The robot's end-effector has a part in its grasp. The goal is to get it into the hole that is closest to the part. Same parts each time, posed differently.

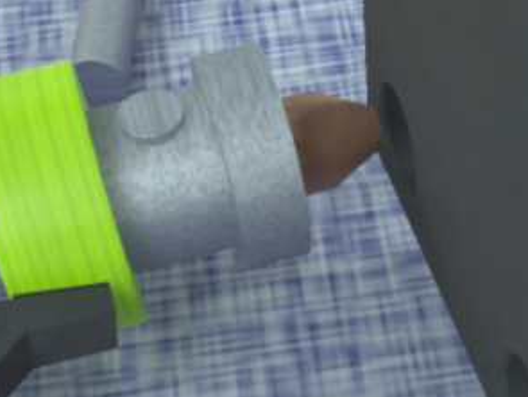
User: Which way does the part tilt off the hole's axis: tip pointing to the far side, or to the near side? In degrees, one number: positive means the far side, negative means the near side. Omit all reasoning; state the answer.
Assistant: 0
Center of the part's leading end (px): [376, 126]
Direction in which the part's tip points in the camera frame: [0.95, -0.27, 0.15]

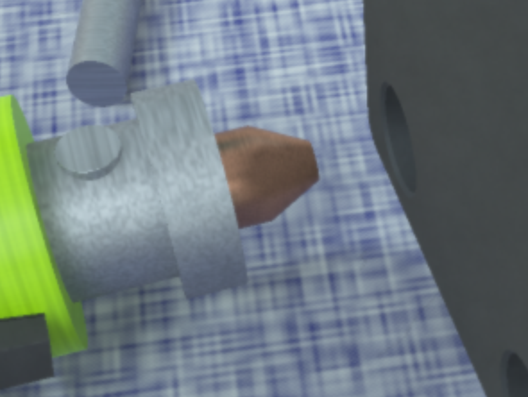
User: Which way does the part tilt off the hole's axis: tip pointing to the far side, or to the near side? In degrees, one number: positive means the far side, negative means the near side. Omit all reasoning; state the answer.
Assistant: 0
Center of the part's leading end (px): [313, 160]
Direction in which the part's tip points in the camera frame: [0.95, -0.26, 0.15]

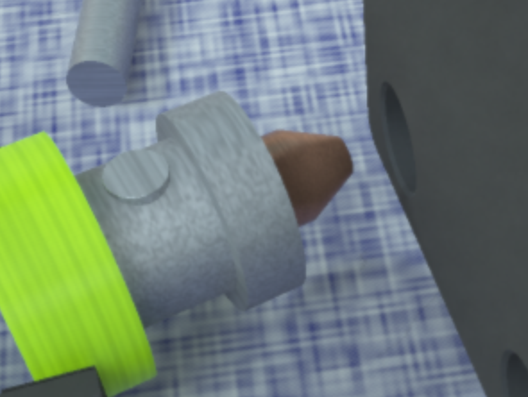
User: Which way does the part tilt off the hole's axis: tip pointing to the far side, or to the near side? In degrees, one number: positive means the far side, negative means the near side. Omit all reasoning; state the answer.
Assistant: 8
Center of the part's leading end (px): [343, 155]
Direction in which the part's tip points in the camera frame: [0.87, -0.42, 0.25]

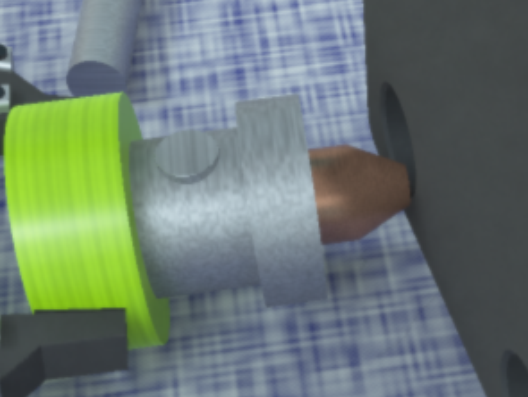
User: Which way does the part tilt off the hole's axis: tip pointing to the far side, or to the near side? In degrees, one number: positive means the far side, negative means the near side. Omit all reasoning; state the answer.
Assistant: -7
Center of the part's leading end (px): [407, 184]
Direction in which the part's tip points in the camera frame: [0.99, -0.14, 0.05]

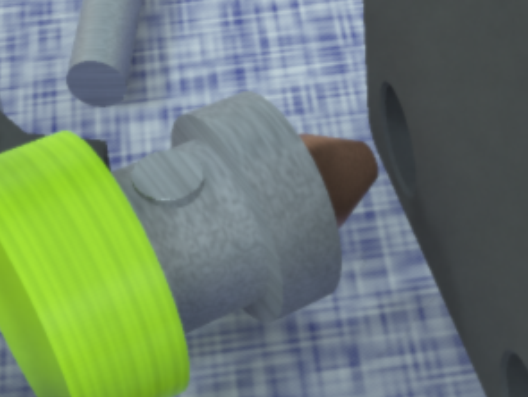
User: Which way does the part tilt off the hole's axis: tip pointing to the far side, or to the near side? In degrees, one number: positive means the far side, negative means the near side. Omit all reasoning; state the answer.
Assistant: 16
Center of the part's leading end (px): [366, 161]
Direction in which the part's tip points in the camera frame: [0.82, -0.43, 0.38]

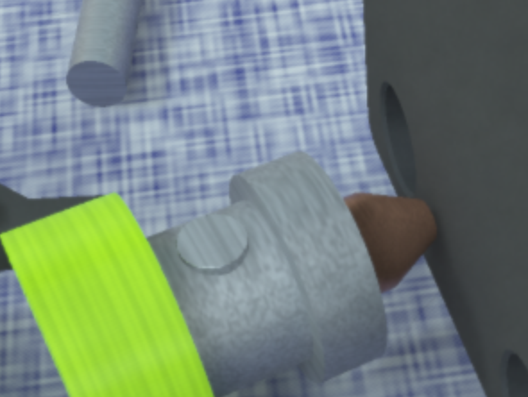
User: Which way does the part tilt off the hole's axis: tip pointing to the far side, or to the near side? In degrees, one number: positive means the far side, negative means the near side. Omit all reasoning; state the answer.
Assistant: 7
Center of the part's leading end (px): [426, 219]
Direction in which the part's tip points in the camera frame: [0.89, -0.39, 0.25]

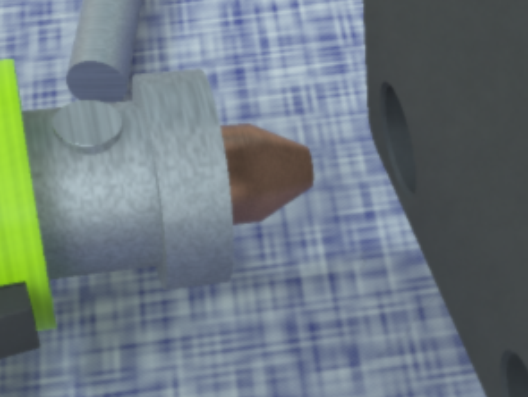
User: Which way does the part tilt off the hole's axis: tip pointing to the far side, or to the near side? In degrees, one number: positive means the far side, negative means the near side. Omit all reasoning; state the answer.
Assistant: 4
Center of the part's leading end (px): [308, 167]
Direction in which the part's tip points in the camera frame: [0.96, -0.15, 0.25]

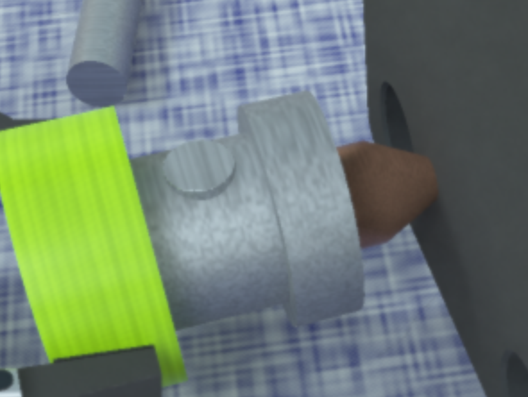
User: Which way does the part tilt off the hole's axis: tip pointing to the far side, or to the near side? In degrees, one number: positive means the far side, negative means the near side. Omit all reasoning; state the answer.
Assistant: 0
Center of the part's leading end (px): [430, 178]
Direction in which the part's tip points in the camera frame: [0.95, -0.26, 0.16]
